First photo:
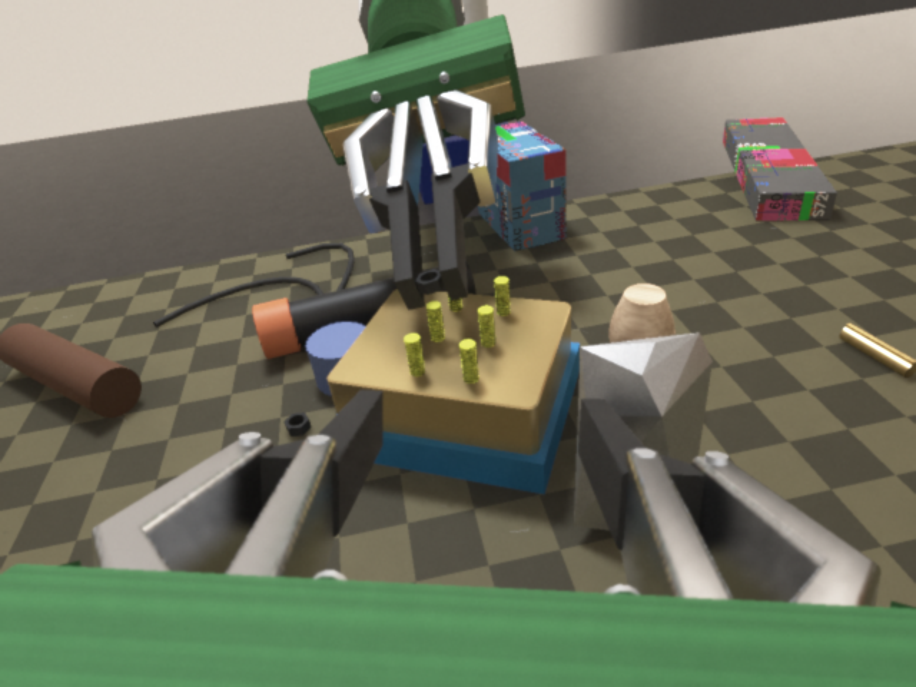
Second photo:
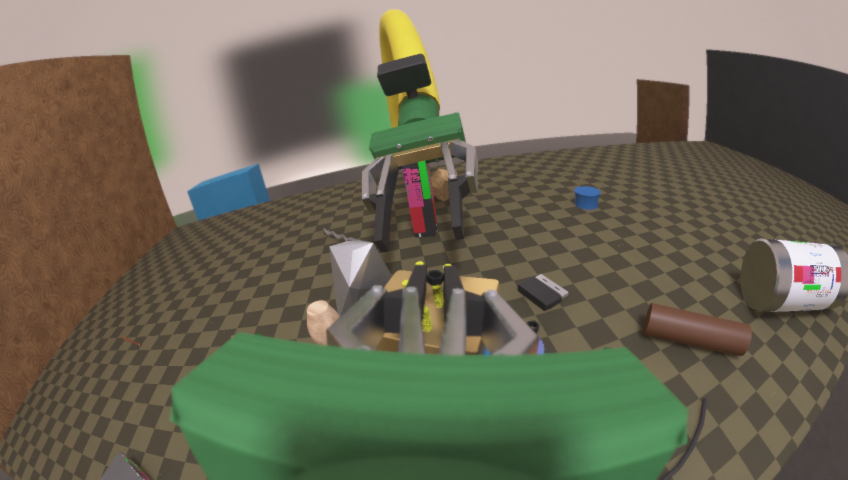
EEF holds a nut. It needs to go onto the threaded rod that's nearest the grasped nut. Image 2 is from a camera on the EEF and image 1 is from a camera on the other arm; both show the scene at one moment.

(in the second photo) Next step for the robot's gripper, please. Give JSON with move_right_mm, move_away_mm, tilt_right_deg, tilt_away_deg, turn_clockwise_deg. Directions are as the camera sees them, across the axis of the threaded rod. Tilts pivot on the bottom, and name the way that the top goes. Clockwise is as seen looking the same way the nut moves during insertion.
{"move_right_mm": 0.6, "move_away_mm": 3.0, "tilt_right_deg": -9, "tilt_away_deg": 1, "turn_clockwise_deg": 0}
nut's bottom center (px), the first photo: [432, 287]
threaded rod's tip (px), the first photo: [433, 304]
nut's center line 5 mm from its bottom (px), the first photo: [428, 276]
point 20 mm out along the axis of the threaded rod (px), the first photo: [426, 258]
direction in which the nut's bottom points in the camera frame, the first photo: [0.25, 0.79, 0.56]
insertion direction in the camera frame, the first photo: [0.10, 0.81, 0.57]
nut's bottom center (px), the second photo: [434, 281]
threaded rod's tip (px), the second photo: [436, 285]
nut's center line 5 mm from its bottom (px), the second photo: [435, 274]
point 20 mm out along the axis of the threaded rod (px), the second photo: [432, 259]
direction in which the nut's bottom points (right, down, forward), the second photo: [-0.01, 0.88, 0.48]
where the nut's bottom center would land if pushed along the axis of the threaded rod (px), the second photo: [436, 288]
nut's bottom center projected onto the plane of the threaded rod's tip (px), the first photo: [434, 300]
